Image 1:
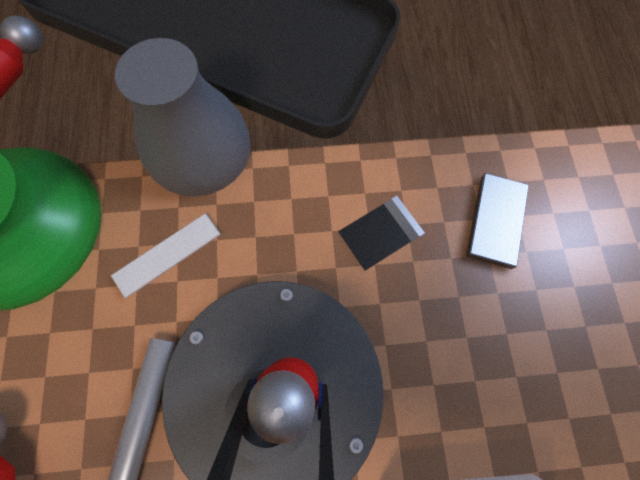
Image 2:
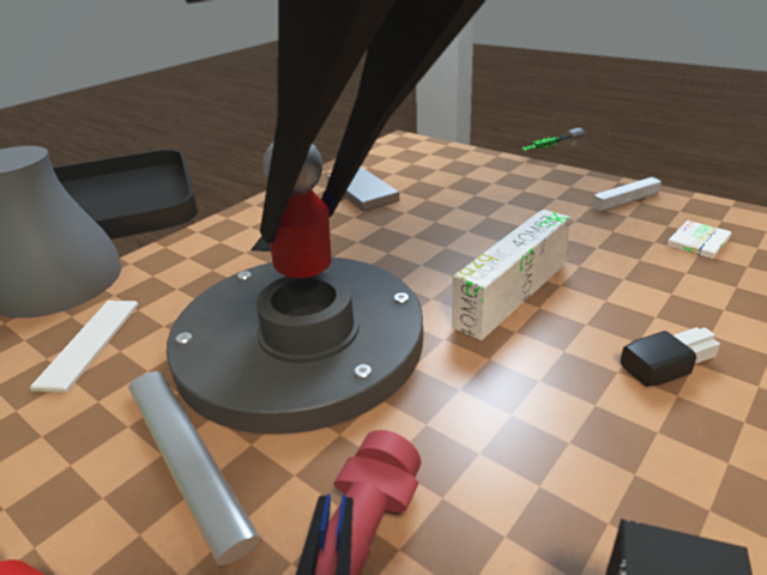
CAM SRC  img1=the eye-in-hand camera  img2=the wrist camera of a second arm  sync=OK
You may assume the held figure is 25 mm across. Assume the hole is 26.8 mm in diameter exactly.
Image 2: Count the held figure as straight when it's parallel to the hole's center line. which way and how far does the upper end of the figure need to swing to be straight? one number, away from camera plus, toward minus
+4°
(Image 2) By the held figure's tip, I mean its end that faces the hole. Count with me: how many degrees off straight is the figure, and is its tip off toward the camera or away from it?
4 degrees, away from the camera.
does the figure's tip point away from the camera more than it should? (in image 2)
yes
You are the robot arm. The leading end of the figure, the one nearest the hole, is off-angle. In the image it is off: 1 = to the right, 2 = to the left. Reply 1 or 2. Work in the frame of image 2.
2
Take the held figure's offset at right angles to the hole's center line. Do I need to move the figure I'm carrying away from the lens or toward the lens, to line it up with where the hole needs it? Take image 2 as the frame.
I need to move it toward the lens.
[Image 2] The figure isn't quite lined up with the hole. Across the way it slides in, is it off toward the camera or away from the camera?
away
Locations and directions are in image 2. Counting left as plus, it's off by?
-1.6 mm
